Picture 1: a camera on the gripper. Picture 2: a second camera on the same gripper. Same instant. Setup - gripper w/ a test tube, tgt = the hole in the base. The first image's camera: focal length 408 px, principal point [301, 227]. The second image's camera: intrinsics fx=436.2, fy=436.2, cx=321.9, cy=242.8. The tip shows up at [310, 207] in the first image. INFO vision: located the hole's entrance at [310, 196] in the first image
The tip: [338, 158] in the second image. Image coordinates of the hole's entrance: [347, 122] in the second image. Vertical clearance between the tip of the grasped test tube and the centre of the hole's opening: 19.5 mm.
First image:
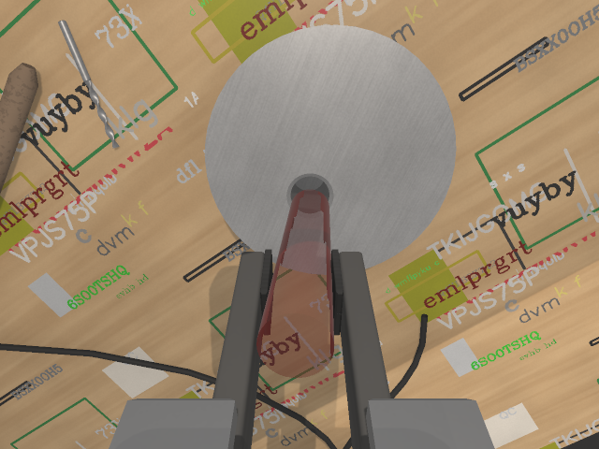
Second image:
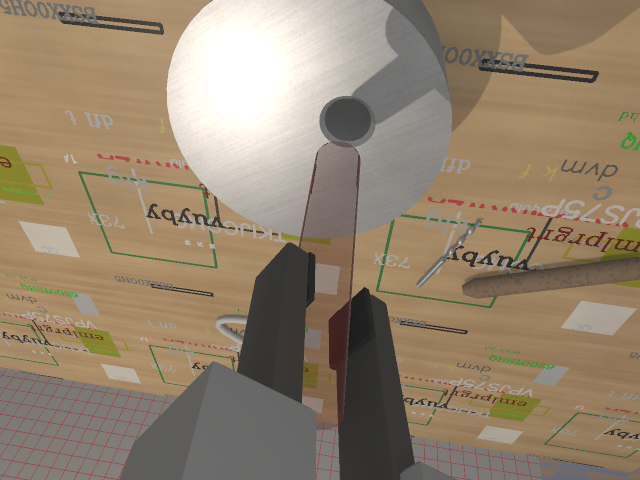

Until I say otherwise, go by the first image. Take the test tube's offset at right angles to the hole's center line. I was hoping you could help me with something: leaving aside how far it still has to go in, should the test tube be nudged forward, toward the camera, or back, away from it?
back
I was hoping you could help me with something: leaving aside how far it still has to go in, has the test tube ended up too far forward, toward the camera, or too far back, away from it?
forward
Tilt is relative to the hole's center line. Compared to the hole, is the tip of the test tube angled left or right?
Right.
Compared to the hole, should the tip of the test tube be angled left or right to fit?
Left.
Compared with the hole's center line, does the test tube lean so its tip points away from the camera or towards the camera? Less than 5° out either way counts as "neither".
neither
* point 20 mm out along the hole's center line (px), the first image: [311, 212]
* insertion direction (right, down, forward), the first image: [0.00, -0.36, 0.93]
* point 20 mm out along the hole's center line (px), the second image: [340, 155]
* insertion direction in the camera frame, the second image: [0.14, -0.69, 0.71]
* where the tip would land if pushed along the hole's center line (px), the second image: [344, 127]
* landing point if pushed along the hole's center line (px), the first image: [309, 192]
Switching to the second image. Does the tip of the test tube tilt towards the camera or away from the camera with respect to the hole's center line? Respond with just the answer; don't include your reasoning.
towards
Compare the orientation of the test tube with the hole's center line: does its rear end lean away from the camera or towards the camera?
away
